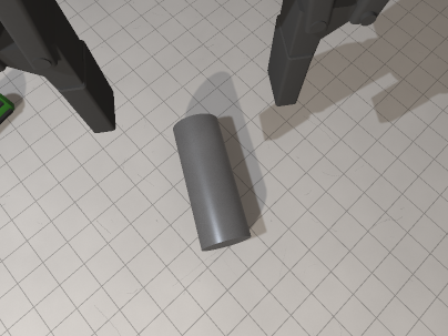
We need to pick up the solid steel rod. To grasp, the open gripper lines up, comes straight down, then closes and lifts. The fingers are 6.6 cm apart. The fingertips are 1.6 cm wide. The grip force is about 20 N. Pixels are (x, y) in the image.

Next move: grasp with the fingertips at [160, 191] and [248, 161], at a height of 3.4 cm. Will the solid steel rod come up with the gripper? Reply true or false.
false
